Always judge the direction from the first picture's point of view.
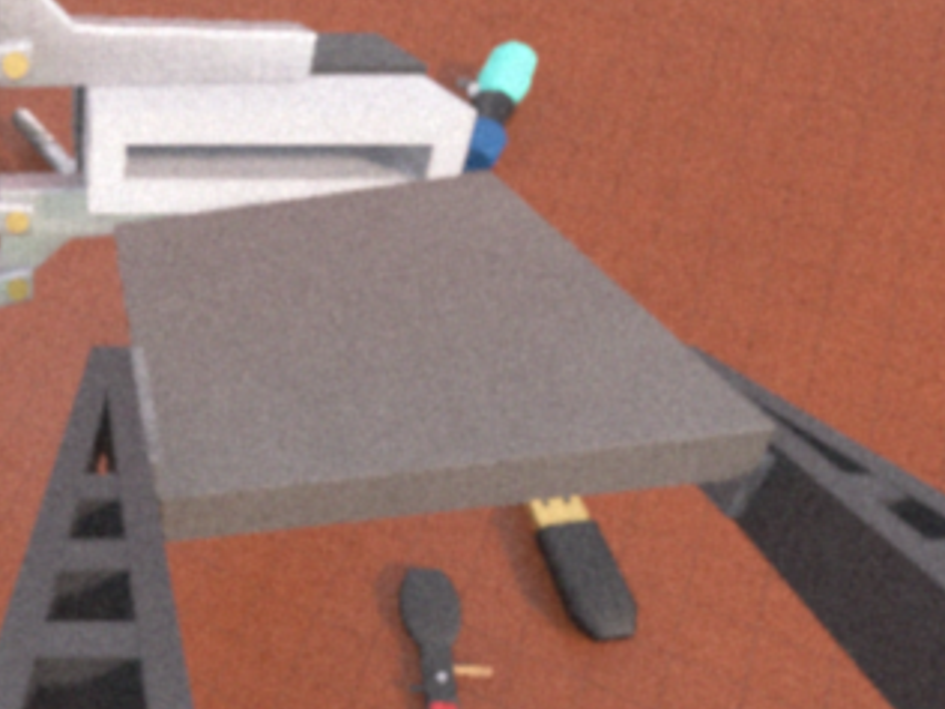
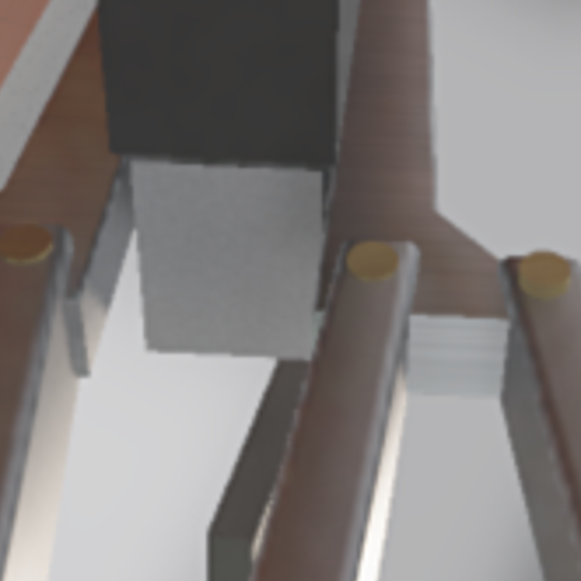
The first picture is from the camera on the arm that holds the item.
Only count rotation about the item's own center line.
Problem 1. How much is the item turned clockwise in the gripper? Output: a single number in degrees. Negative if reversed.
-9
